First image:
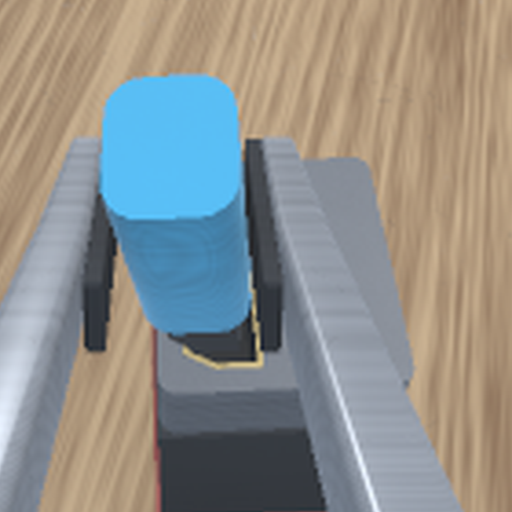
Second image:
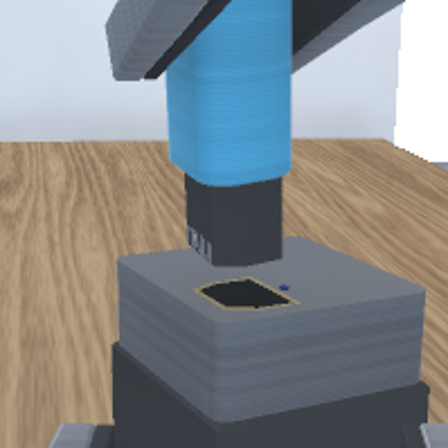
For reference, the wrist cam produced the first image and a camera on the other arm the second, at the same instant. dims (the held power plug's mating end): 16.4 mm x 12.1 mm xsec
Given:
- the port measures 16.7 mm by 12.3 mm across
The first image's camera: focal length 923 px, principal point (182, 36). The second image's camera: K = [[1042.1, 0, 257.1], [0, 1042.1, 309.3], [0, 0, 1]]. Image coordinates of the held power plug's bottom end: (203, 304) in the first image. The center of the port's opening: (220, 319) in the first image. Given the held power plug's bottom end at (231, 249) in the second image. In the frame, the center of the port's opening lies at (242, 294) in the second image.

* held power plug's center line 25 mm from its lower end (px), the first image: (191, 247)
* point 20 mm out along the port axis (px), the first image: (223, 263)
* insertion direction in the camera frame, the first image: [0.00, 0.69, 0.73]
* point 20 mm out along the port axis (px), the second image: (243, 187)
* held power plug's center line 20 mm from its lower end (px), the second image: (228, 140)
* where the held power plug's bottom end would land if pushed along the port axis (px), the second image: (230, 299)
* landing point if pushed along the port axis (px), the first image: (202, 329)

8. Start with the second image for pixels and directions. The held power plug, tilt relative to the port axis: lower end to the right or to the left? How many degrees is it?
2° right

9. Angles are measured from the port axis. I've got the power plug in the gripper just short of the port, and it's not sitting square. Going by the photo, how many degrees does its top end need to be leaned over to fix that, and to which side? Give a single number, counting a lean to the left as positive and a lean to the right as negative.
-2°

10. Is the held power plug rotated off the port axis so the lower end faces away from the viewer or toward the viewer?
away

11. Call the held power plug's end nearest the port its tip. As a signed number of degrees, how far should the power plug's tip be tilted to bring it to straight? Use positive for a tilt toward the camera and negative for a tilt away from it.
+9°

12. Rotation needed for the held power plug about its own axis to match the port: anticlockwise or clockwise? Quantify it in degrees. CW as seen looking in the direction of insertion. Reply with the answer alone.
3° anticlockwise

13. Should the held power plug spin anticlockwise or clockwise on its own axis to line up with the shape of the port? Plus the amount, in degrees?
3° anticlockwise

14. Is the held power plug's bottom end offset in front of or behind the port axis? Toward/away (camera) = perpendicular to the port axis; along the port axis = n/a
in front

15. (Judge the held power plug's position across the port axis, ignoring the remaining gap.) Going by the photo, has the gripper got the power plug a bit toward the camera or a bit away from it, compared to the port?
A bit toward the camera, 3.2 mm.

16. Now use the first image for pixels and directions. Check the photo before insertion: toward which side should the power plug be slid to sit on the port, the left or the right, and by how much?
The right, 3.1 mm
